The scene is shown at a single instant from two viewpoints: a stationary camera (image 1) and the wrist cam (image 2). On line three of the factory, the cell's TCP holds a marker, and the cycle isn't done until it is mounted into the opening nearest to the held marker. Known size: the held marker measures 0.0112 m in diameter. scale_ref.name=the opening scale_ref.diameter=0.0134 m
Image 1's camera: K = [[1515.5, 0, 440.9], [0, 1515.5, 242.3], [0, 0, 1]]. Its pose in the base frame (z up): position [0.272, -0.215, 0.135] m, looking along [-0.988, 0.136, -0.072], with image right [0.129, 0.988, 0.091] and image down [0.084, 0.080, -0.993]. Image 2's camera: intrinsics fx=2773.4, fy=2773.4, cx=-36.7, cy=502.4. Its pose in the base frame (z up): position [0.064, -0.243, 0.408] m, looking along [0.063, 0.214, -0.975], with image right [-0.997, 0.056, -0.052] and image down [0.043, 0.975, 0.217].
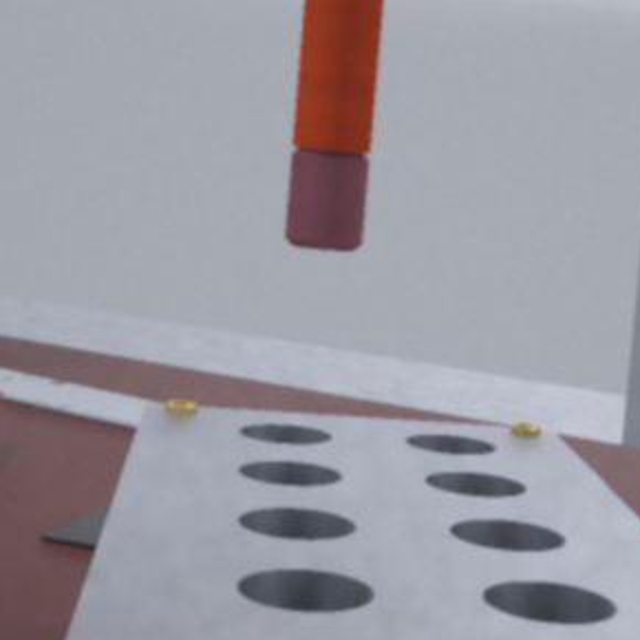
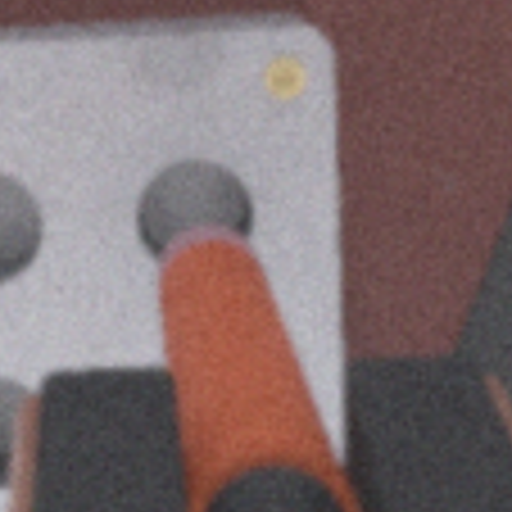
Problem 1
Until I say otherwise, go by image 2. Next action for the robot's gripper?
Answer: Shift the marker 3.1 mm up in the image. Then guide it straight in.
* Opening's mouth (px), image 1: [285, 434]
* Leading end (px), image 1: [323, 247]
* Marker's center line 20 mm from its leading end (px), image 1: [335, 107]
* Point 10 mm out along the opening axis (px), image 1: [291, 365]
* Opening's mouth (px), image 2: [195, 217]
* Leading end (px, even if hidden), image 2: [209, 276]
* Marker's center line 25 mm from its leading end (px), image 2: [218, 312]
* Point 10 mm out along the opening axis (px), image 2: [197, 228]
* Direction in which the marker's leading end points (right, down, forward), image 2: [0.05, -0.22, 0.97]
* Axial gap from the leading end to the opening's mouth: 27.2 mm
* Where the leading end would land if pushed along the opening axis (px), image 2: [201, 244]
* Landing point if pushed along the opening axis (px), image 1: [307, 434]
